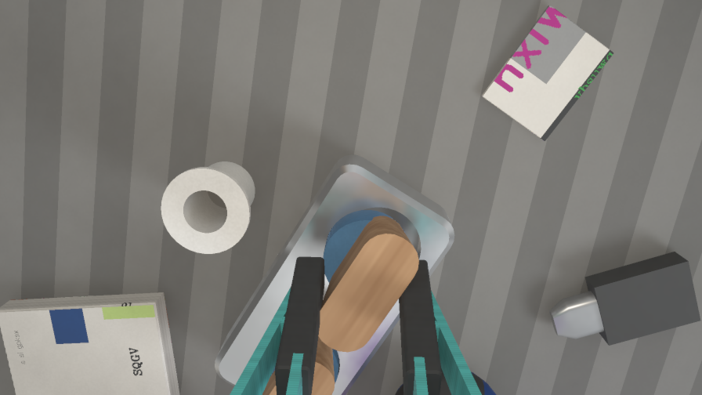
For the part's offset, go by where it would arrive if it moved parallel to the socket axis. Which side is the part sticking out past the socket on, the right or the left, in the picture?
left
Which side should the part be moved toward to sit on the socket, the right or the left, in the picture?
right
